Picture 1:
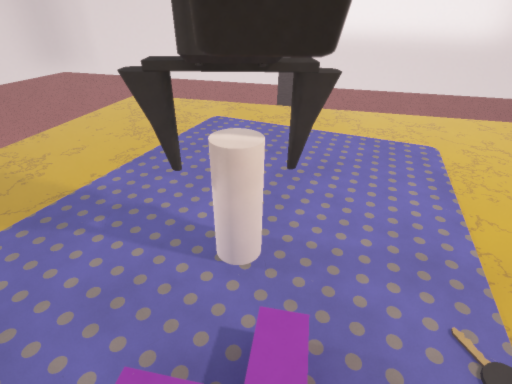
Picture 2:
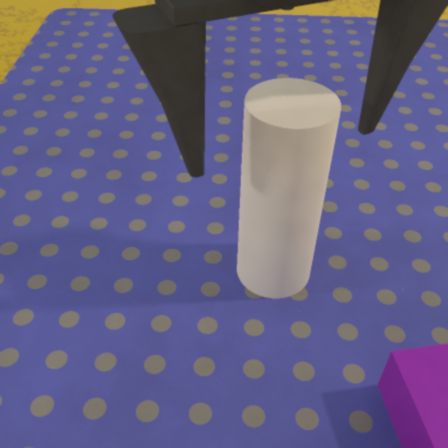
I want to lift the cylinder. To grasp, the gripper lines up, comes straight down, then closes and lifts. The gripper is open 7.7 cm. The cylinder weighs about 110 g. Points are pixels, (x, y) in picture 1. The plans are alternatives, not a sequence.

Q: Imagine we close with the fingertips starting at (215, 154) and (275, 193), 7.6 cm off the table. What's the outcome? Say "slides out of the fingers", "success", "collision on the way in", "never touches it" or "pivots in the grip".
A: success

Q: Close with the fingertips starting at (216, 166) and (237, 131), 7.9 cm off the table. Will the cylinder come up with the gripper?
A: No

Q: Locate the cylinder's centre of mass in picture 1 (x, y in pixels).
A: (237, 199)
